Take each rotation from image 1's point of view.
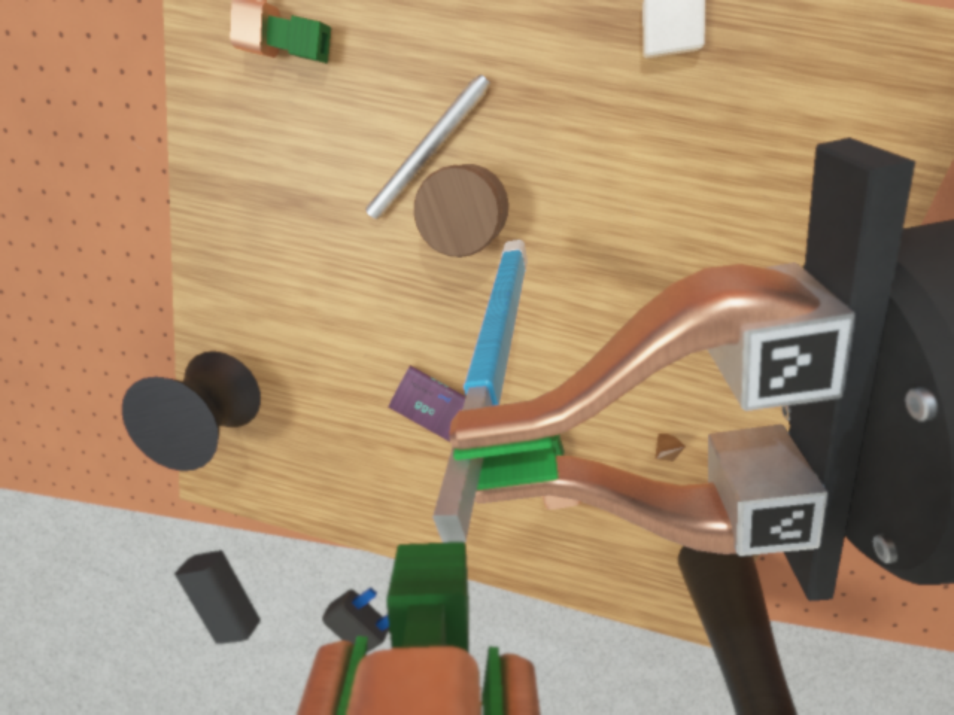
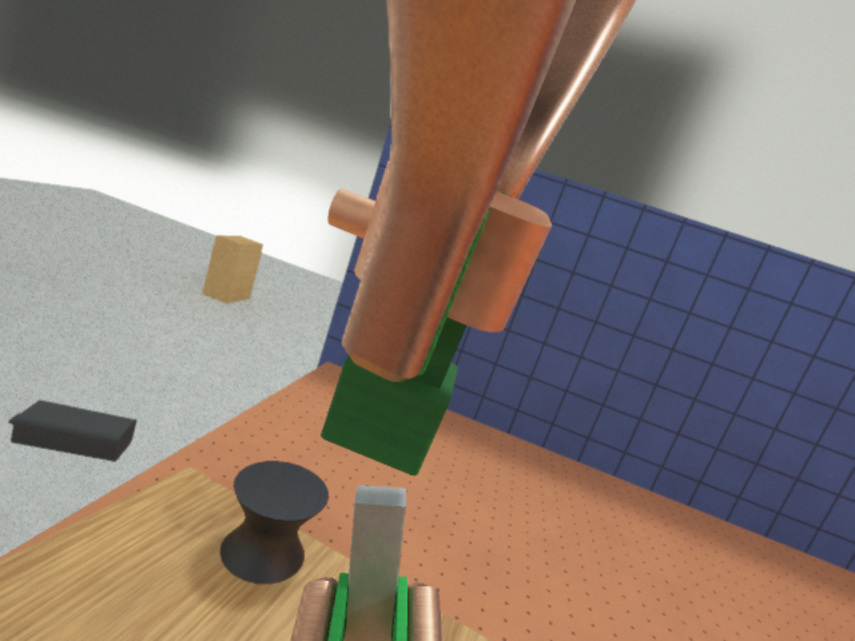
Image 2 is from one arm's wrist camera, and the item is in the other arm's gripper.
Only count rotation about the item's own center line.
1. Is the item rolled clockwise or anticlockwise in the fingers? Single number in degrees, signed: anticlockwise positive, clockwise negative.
8
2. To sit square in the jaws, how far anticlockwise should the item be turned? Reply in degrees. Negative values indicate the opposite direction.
-8
